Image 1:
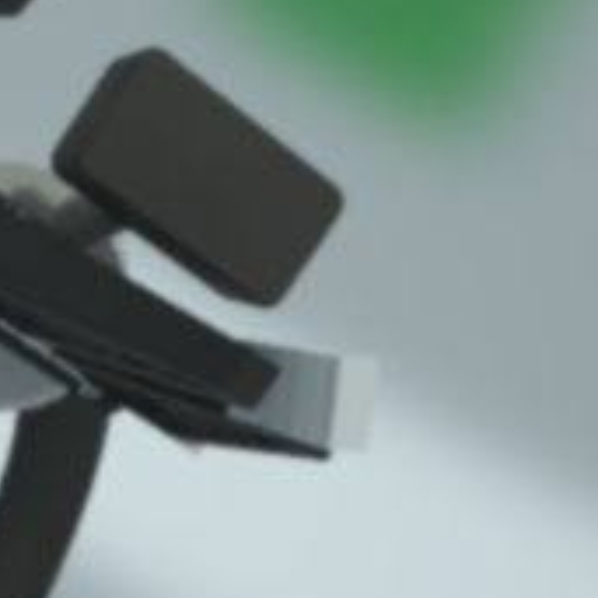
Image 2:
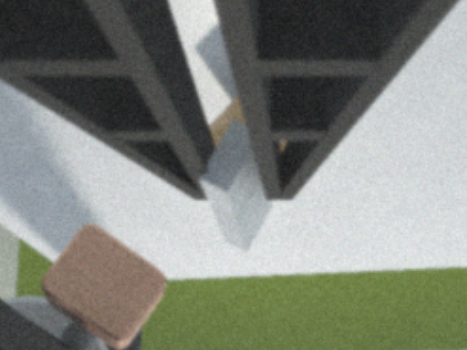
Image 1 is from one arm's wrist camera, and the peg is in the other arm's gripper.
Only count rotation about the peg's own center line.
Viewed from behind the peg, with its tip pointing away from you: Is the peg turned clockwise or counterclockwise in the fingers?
Clockwise
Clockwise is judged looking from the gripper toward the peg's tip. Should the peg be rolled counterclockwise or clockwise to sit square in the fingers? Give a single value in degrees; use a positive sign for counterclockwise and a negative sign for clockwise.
28
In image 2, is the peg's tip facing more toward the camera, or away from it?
Away
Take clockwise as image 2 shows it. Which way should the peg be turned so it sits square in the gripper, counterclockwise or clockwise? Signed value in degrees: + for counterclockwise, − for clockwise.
28
